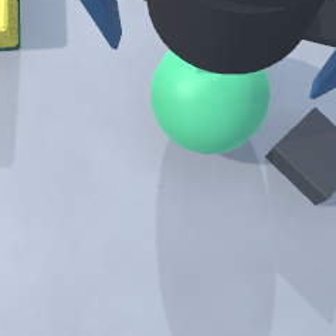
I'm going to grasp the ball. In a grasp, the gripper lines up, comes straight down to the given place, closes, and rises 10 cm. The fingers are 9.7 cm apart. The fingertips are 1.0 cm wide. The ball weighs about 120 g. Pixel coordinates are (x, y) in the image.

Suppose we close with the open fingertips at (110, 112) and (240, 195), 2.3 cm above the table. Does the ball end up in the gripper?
No
